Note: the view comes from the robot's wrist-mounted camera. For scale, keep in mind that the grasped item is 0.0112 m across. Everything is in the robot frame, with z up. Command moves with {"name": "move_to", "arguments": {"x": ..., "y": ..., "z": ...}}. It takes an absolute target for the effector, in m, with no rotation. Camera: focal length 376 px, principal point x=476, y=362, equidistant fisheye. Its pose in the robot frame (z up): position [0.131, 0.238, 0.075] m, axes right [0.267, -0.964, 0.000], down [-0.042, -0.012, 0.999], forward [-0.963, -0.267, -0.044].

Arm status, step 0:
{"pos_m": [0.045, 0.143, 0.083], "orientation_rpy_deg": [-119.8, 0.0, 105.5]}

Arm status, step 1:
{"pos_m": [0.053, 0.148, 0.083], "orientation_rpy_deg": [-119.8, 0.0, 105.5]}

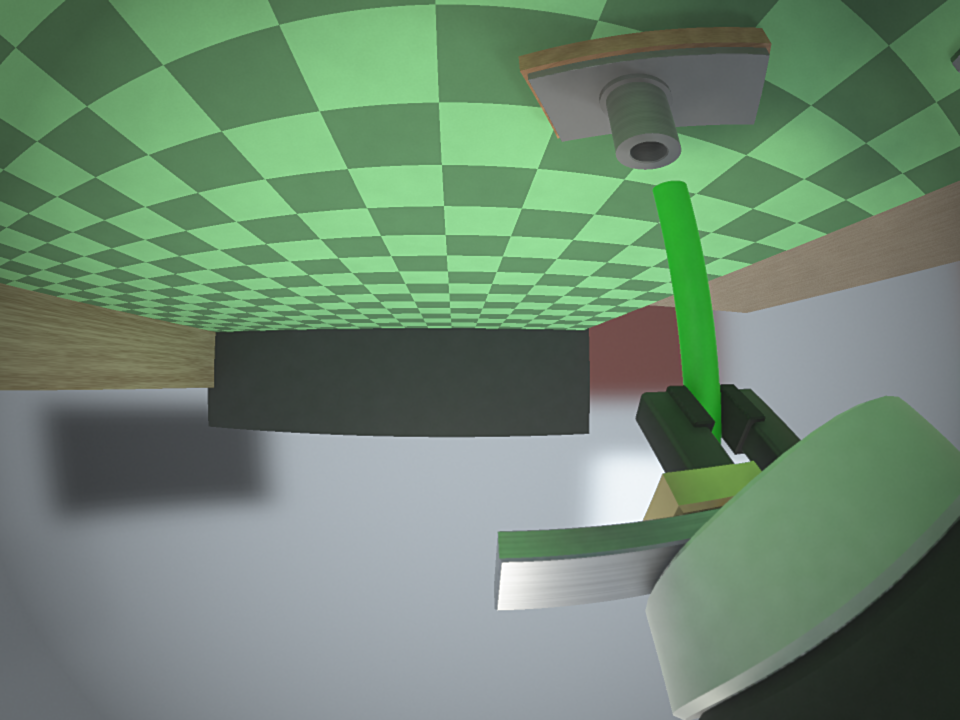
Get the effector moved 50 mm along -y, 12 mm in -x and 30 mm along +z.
{"name": "move_to", "arguments": {"x": 0.041, "y": 0.098, "z": 0.113}}

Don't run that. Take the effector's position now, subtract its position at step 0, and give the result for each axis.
[0.008, 0.005, 0.000]

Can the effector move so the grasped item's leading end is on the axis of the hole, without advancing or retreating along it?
{"name": "move_to", "arguments": {"x": 0.052, "y": 0.153, "z": 0.083}}
